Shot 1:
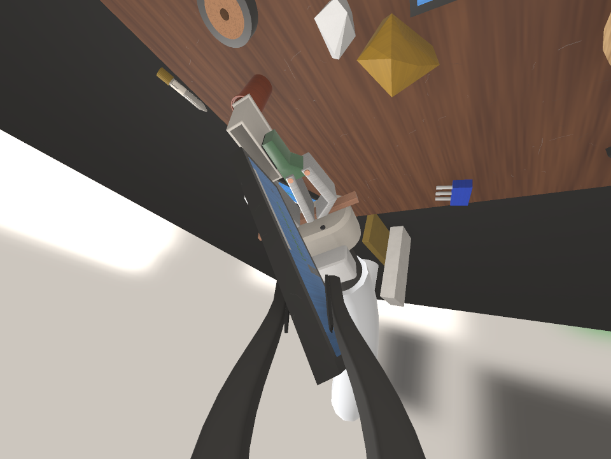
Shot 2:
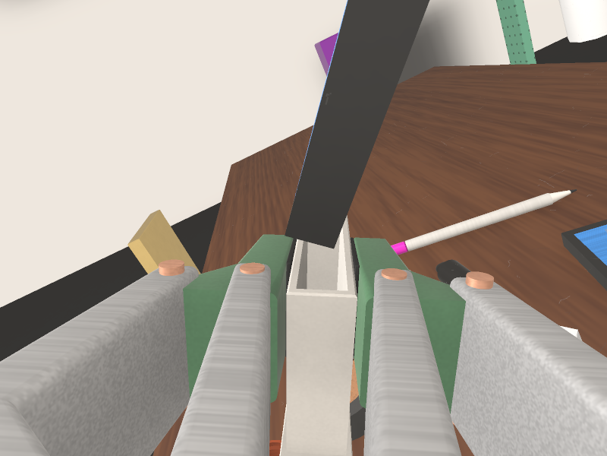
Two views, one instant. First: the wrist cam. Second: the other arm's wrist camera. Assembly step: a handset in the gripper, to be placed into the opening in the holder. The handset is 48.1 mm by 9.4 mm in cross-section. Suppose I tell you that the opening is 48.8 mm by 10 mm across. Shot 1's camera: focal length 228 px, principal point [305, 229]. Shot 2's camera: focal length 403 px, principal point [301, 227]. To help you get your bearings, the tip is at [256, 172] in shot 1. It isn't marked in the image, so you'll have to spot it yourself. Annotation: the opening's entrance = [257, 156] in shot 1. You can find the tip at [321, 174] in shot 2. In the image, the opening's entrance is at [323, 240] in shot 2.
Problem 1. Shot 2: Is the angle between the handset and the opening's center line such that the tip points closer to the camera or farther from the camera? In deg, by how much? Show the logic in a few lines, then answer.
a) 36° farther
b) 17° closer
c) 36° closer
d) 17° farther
If it were straight, the handset would be seen about 76° from end-on
It's seen about 59° from end-on
Its back end leans 76 - 59 = 17° closer to the camera, so its tip points farther from the camera
Final answer: d
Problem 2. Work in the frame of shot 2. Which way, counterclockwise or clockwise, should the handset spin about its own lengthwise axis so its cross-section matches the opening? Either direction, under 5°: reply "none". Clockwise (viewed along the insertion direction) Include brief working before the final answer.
Across its tip, its midline runs from [302, 169] to [341, 180]
Matched to the opening, that would run from [302, 169] to [341, 179]
So it's rolled about 2° clockwise
Final answer: none
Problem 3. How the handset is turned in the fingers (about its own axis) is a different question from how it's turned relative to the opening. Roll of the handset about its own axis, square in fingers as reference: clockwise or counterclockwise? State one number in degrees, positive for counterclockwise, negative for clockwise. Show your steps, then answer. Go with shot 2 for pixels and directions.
Across its tip, its midline runs from [302, 169] to [341, 180]
Square in the fingers, that would run from [304, 165] to [339, 183]
So it's rolled about 23° counterclockwise
Final answer: 23
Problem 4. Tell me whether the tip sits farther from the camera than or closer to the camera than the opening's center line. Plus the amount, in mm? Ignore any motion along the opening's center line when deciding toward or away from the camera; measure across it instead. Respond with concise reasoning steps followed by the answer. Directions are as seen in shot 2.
Shot 2: tip at [321, 174], opening at [323, 240]
Shot 1: tip at [256, 172], opening at [257, 156]
Let g be the gap along the axis, d the offset away from shot 2's camera, and s the offset to the right in shot 2
s ≈ -0.9 mm
In shot 2 it looks 15.0 mm out along the axis: 0.92 g + 0.39 d = 15.0
In shot 1 it looks 11.1 mm out along the axis: 0.52 g - 0.62 d - 0.58 s = 11.1
Solving: g = 17.4 mm, d = -2.5 mm
Final answer: closer, 2.5 mm
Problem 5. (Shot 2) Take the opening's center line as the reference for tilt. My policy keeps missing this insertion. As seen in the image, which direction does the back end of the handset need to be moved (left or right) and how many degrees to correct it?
Left, 13 degrees
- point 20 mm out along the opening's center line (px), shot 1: [254, 171]
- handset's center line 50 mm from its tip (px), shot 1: [280, 227]
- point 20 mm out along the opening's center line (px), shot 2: [326, 161]
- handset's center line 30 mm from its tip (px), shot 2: [363, 38]
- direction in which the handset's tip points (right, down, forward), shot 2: [-0.22, 0.74, 0.63]
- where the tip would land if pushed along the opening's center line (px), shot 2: [319, 244]
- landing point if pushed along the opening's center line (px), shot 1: [257, 159]
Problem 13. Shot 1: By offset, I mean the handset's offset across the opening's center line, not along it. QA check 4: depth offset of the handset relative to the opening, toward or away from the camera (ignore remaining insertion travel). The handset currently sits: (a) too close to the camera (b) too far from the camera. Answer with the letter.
b
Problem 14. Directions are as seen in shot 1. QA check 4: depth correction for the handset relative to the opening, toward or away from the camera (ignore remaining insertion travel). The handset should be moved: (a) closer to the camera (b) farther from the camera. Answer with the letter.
a
